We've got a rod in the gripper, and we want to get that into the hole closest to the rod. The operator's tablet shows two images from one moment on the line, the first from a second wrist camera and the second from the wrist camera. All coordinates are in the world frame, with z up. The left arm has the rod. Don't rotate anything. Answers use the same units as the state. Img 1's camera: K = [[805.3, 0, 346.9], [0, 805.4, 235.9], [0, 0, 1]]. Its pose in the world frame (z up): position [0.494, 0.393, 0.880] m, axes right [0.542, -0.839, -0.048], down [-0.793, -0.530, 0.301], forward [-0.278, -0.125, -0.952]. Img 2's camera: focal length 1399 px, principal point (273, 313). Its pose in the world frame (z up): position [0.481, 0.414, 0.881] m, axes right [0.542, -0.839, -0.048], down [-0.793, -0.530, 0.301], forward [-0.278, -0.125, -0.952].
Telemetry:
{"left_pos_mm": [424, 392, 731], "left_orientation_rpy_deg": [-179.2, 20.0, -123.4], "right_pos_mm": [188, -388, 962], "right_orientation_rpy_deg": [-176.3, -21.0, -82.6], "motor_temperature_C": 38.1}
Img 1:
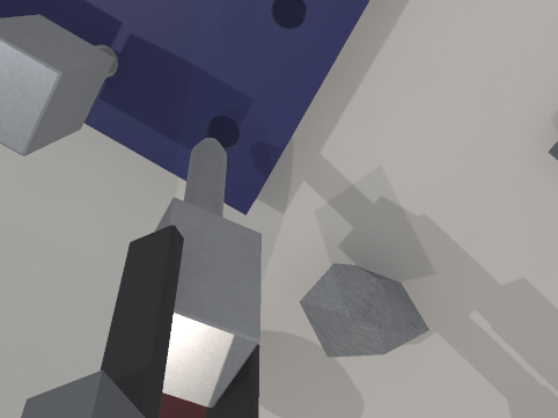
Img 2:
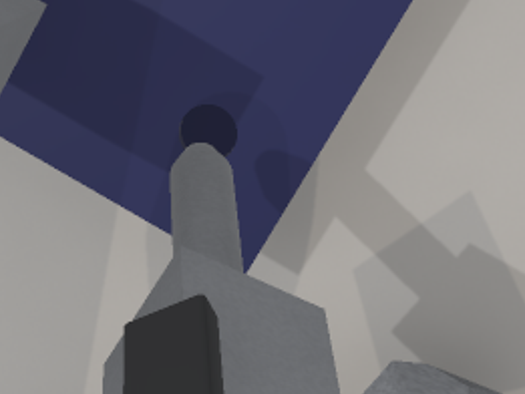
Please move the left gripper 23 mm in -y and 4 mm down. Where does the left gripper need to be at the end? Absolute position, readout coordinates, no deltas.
[424, 369, 727]
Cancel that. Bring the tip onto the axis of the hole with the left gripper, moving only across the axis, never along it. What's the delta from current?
[0, 1, 0]
